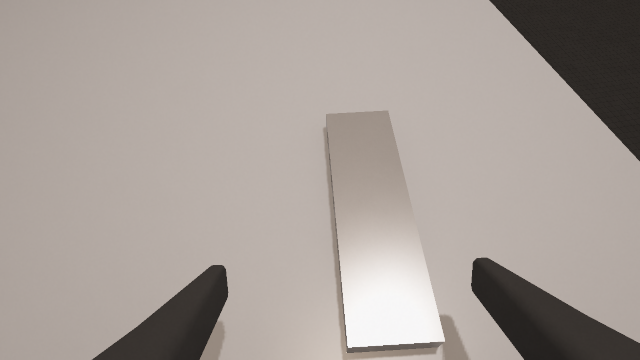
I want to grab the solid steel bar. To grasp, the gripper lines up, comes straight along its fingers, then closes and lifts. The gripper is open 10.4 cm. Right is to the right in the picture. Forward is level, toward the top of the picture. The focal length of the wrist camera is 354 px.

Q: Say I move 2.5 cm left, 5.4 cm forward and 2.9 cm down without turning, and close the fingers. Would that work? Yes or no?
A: No

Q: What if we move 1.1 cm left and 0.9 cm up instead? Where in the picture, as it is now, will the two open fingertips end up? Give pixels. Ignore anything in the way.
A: (195, 272) and (452, 265)
